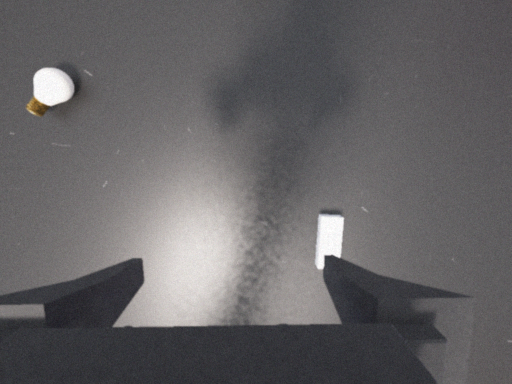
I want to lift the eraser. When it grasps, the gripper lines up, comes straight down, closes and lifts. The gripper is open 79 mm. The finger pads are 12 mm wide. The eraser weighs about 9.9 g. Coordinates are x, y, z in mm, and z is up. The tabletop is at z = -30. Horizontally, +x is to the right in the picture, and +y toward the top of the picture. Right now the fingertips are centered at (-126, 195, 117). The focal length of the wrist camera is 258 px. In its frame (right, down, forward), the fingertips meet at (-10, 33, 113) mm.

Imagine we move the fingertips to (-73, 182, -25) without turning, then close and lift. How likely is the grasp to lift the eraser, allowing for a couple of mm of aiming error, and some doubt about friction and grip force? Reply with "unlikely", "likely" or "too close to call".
too close to call

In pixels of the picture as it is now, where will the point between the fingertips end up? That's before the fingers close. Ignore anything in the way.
(300, 218)
